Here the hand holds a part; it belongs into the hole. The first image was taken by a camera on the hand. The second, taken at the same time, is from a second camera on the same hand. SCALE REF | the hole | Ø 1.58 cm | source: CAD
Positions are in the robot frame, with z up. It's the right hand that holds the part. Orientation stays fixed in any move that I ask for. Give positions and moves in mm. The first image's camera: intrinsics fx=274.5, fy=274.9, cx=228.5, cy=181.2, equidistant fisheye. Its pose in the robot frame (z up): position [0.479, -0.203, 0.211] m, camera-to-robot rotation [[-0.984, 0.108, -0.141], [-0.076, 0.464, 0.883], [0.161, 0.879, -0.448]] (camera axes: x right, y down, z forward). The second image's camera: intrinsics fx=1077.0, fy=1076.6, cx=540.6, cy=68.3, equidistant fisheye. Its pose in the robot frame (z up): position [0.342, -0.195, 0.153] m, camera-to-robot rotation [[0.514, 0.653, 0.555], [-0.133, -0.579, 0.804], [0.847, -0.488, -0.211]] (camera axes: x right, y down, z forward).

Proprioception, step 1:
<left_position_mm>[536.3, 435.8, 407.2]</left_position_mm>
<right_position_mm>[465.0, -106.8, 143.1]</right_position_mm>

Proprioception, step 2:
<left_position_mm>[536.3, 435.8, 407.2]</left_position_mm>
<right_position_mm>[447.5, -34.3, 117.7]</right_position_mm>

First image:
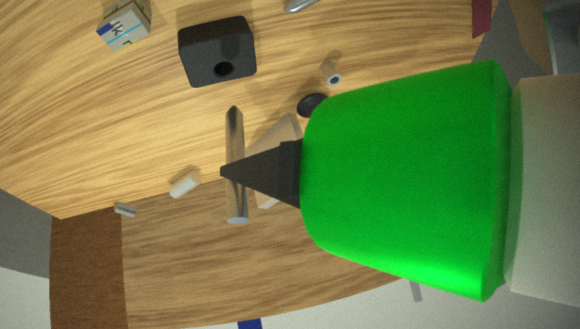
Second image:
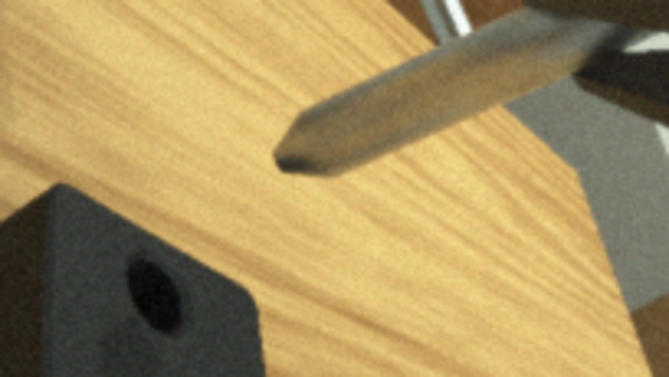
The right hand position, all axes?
[447.5, -34.3, 117.7]
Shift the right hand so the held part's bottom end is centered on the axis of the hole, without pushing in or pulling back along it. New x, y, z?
[451.3, -46.8, 117.7]
